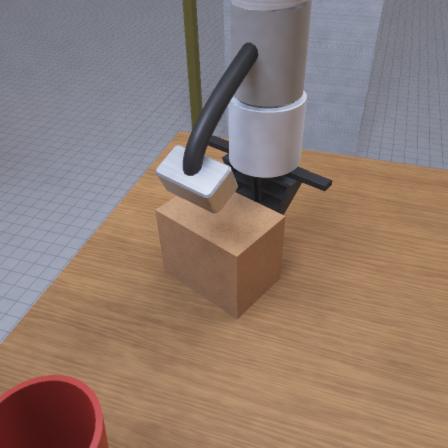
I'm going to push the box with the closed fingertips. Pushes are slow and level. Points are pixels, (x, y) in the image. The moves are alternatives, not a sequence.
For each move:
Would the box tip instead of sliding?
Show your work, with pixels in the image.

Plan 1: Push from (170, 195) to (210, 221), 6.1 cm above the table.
Center of mass: (220, 245)
The push is 6.1 cm up, and the edge of the base is 4.8 cm past the center of mass.
Tipping takes table friction over about 0.8, and most tables have less.
Answer: No

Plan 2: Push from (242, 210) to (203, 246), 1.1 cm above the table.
Center of mass: (220, 245)
The push is 1.1 cm up, and the edge of the base is 3.8 cm past the center of mass.
Tipping takes table friction over about 3.5, and most tables have less.
Answer: No
